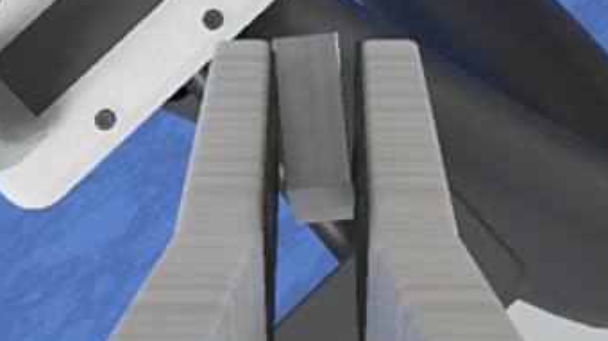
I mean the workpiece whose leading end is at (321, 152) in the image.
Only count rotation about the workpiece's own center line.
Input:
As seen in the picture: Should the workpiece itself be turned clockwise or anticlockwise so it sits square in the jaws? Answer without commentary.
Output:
clockwise
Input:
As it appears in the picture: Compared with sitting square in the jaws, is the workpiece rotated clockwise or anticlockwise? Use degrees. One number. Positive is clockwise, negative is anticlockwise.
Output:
-5.4
